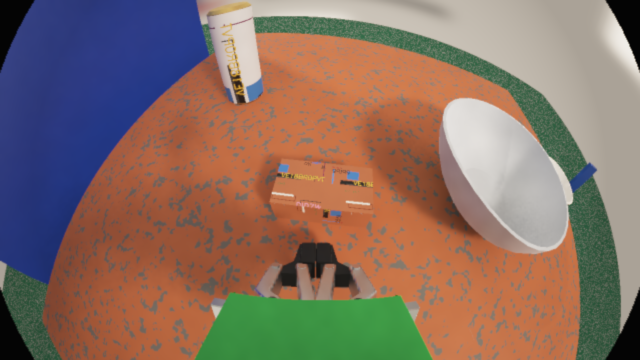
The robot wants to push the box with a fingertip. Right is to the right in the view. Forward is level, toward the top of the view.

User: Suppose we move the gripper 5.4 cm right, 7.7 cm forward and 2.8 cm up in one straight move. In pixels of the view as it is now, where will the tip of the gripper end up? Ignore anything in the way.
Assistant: [382, 145]

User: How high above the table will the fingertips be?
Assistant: 4.1 cm

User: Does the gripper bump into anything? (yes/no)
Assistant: yes

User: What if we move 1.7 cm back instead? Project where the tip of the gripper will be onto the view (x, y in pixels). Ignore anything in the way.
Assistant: [316, 273]

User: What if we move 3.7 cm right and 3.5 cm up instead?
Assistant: [380, 233]
